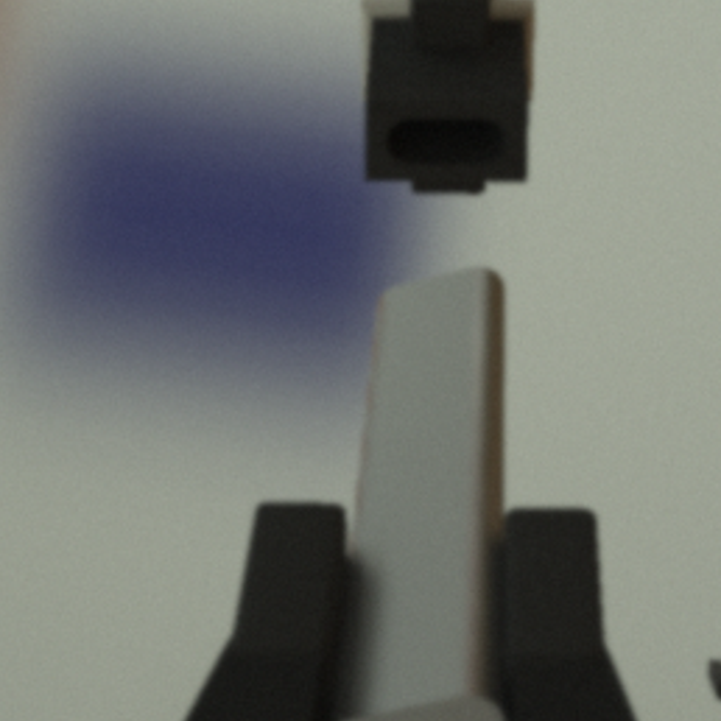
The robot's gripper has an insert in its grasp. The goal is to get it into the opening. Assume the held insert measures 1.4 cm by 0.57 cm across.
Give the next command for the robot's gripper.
Twist the insert 18 deg clockwise, as seen from its tail end. Then guide it straight in.
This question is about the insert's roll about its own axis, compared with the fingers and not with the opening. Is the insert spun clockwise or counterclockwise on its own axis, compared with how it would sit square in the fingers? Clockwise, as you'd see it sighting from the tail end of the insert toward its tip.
Counterclockwise
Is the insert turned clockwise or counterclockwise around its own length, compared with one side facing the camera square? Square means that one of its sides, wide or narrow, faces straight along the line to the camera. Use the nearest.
Counterclockwise
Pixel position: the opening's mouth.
(446, 141)
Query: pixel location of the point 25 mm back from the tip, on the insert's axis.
(430, 467)
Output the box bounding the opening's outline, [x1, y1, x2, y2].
[386, 118, 506, 164]
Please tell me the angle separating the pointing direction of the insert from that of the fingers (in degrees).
0
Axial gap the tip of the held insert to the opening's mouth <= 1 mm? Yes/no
No
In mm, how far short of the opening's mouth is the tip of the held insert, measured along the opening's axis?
29 mm
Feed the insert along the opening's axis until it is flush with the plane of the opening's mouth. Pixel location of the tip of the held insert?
(443, 142)
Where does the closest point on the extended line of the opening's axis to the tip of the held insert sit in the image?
(444, 297)
